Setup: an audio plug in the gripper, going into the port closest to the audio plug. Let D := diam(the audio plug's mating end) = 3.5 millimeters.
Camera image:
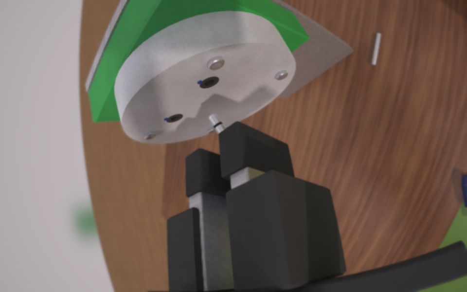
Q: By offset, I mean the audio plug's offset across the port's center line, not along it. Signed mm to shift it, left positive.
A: -4 mm
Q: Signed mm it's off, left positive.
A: 4 mm
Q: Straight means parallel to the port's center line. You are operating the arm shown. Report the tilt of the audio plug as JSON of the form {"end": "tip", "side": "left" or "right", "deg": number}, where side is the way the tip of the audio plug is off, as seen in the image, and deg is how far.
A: {"end": "tip", "side": "left", "deg": 10}
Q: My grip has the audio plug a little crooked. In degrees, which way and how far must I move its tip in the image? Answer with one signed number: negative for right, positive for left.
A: -10°
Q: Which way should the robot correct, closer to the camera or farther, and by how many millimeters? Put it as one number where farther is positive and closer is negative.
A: -4 mm
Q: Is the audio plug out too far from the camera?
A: Yes
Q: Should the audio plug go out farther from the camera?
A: No
